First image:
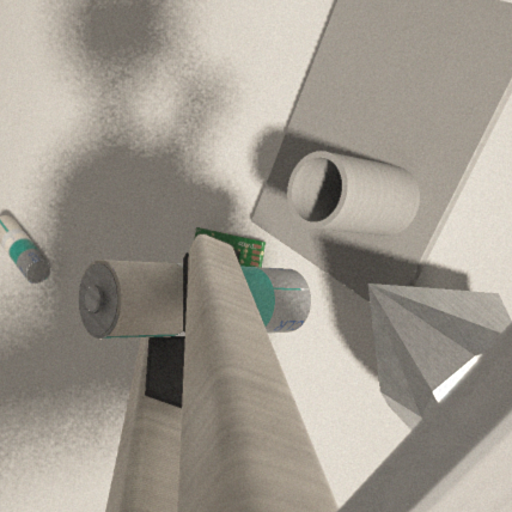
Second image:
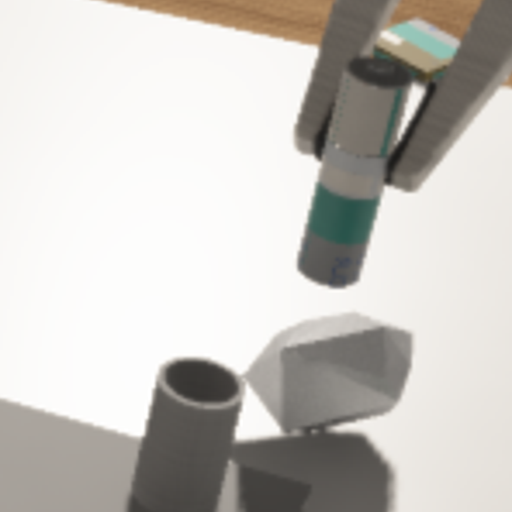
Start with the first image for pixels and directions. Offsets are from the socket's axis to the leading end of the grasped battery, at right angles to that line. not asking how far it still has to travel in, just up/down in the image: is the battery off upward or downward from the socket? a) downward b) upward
a
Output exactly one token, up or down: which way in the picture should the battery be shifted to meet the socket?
up
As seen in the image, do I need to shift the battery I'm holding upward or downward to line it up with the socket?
upward
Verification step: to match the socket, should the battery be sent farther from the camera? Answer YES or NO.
YES
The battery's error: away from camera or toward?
Toward the camera.
